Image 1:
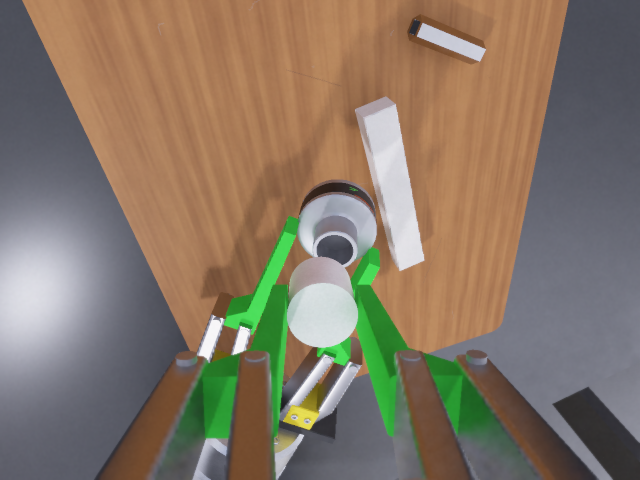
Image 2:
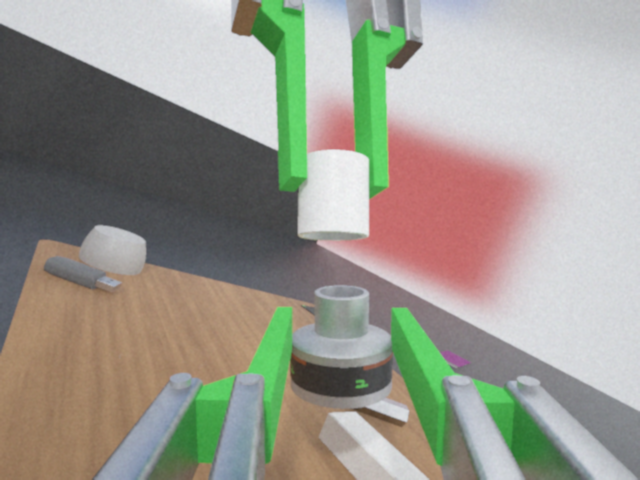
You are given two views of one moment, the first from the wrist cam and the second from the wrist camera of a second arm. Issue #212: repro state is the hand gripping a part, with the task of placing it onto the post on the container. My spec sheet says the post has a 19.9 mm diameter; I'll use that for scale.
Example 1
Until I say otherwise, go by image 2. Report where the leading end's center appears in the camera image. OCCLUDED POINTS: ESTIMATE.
[333, 236]

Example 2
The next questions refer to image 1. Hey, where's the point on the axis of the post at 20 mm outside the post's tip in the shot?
[332, 277]

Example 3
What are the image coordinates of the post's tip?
[334, 250]

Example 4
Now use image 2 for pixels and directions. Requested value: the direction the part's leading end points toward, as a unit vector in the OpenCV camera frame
[-0.02, 0.99, -0.12]

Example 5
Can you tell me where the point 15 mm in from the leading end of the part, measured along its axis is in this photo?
[333, 194]

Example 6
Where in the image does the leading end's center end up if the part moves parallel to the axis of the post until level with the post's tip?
[332, 295]

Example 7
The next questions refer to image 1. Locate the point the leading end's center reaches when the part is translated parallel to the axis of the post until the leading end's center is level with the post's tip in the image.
[323, 256]

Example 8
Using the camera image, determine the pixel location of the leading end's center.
[319, 285]

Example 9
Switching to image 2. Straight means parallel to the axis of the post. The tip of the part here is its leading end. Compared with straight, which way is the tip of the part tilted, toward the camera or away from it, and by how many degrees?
Toward the camera, 15.0°

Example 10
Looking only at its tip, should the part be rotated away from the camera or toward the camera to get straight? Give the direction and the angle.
Away from the camera, 15.0°

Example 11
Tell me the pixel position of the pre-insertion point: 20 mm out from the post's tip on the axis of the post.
[342, 237]

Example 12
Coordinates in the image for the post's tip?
[341, 291]

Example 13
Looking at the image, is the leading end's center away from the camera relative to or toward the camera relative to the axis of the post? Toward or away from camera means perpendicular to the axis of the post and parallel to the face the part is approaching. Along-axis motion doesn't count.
toward
